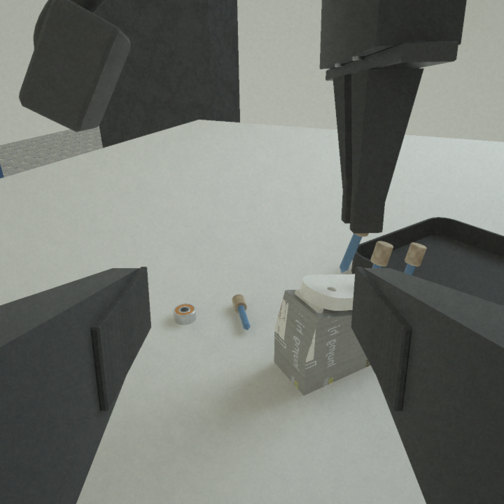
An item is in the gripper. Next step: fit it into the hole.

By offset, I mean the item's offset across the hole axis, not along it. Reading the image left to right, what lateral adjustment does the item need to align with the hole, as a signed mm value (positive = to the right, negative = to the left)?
-2.5 mm

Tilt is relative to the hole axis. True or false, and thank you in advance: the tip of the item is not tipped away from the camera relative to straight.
False

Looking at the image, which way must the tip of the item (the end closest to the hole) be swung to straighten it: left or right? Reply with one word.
right

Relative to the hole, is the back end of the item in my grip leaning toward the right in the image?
Yes

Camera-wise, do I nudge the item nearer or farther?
nearer

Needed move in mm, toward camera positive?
2.8 mm

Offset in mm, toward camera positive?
-2.8 mm
